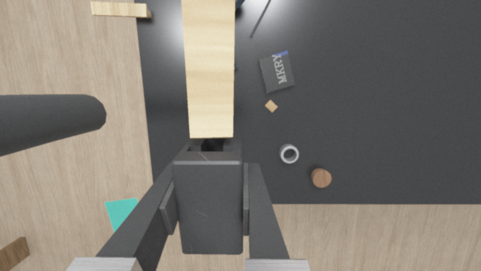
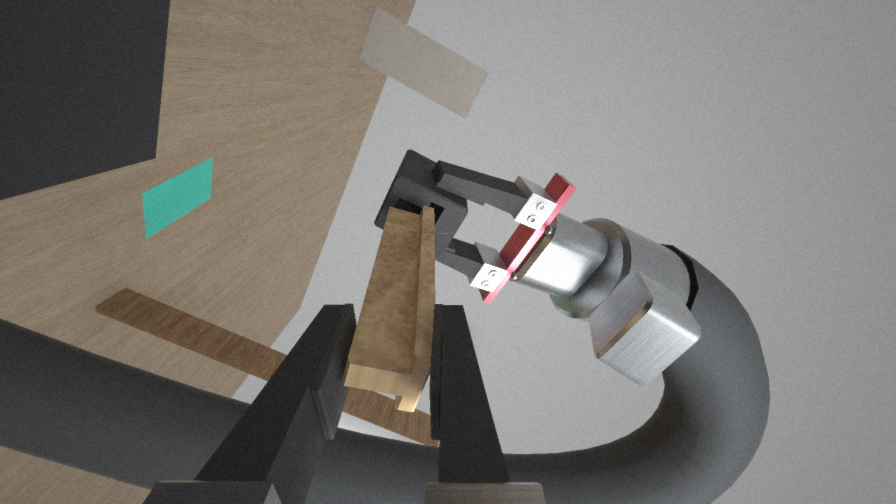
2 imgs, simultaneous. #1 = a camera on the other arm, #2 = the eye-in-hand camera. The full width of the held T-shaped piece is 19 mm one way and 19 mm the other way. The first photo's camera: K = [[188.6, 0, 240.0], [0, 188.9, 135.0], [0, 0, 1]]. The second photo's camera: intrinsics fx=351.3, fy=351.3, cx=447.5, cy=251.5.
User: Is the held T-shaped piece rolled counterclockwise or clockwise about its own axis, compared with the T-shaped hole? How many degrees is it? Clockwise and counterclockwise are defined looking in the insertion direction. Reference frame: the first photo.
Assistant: counterclockwise, 9.7 deg
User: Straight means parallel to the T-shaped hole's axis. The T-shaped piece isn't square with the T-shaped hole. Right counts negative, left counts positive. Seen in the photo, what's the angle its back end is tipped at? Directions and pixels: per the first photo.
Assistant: -1.5°
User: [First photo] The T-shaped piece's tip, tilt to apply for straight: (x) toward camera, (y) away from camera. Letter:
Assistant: x
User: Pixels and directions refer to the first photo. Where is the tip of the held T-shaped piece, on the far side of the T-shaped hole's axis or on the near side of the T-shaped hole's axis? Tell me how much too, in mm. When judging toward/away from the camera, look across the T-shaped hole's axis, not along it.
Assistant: far side, 2.5 mm
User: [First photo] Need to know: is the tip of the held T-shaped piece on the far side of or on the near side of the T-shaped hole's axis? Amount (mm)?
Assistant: far side, 2.5 mm
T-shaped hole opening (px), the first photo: (213, 143)
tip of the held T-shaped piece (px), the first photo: (211, 132)
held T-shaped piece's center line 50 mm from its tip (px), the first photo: (208, 16)
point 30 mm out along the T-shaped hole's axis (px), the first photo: (209, 80)
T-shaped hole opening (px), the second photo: (414, 216)
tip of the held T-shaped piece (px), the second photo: (408, 220)
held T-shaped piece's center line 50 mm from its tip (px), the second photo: (399, 282)
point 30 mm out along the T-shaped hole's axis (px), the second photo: (407, 248)
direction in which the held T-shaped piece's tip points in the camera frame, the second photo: [-0.04, -0.49, 0.87]
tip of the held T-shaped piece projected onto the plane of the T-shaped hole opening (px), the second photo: (409, 215)
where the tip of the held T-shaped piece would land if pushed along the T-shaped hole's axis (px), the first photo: (212, 141)
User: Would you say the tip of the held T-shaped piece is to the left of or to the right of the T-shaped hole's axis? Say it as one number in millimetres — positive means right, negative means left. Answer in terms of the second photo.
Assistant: -2.5
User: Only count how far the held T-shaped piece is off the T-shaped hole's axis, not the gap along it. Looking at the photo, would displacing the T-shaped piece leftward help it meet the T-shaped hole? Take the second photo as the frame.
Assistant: No
